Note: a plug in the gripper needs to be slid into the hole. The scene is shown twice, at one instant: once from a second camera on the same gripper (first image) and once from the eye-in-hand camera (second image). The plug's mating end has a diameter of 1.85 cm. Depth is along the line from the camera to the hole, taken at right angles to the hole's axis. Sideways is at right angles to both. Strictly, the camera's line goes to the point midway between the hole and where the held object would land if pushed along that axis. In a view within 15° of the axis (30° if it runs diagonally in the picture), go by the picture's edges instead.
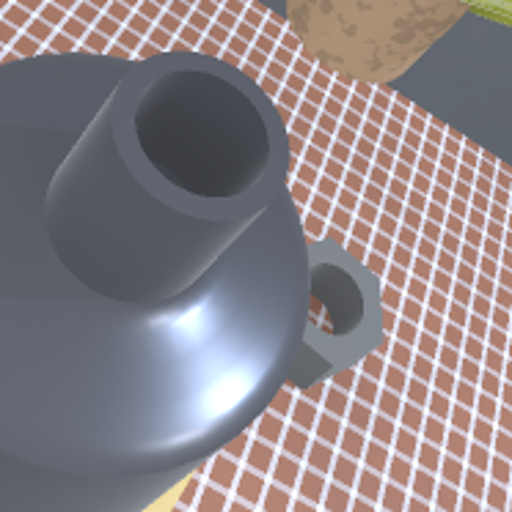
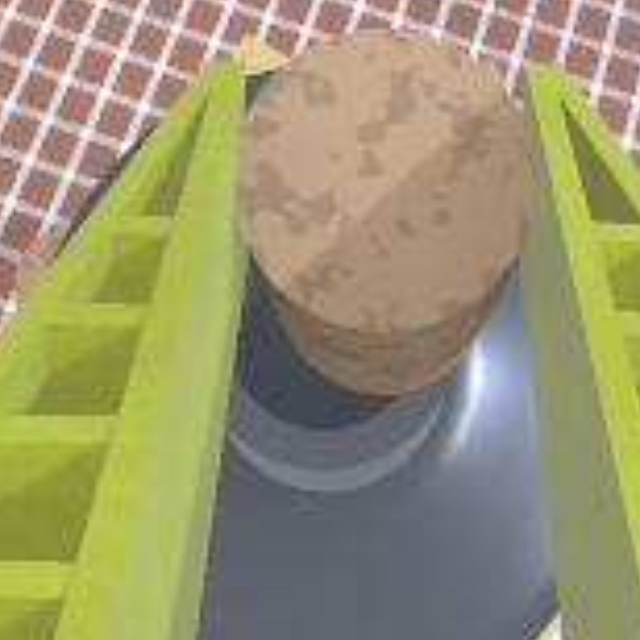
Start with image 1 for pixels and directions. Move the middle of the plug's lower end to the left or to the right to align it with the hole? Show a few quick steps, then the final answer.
Bottom at (348, 28), hole at (204, 131)
Gap along the axis ≈ 28.8 mm
Pushed straight in, it lands at (236, 153)
Its miss has a component of 39.1 px to the right
Scale that way ≈ 7.59 px/mm
Offset = 39.1 / 7.59 = 5.2 mm
=> Left
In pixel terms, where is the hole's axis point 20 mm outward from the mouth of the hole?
(276, 45)
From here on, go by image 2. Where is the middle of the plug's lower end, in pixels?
(382, 278)
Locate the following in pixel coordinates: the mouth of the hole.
(325, 314)
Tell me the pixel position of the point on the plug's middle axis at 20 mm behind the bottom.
(383, 186)
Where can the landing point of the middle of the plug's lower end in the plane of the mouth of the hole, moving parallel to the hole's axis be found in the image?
(377, 338)
